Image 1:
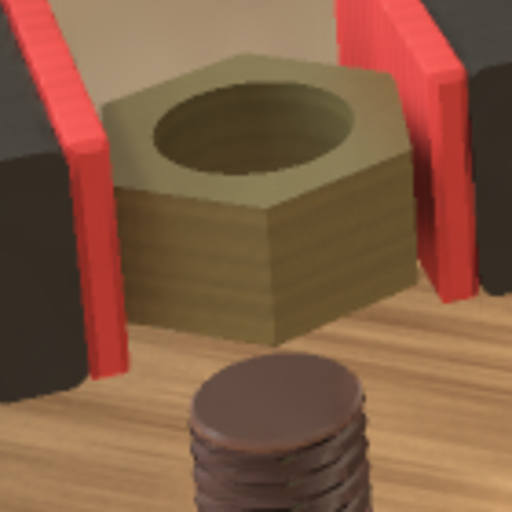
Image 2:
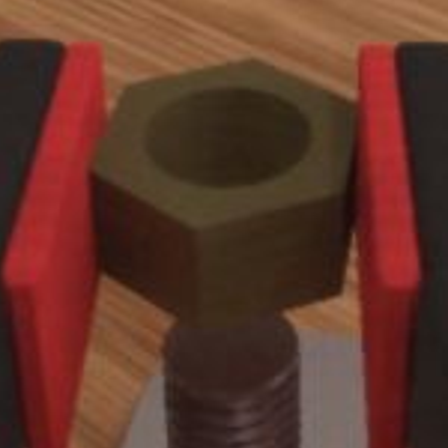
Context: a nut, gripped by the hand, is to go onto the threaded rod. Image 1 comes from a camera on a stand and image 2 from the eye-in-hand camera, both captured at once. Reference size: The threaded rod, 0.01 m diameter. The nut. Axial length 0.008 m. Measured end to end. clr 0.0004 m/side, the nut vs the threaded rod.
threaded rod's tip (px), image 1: [276, 395]
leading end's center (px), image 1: [263, 264]
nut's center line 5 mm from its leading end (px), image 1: [258, 184]
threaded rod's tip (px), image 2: [230, 342]
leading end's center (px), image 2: [231, 238]
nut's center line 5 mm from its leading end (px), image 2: [229, 178]
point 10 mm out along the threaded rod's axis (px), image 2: [227, 230]
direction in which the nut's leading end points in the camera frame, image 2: [0.00, 0.88, 0.48]
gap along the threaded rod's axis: 8.8 mm
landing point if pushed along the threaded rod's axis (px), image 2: [234, 336]
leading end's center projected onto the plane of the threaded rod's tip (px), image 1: [274, 402]
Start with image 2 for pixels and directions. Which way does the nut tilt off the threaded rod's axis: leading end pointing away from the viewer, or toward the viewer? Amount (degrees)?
0 degrees
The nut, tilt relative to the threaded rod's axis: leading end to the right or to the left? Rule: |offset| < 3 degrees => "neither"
neither
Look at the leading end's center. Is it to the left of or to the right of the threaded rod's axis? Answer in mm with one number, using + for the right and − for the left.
0.3
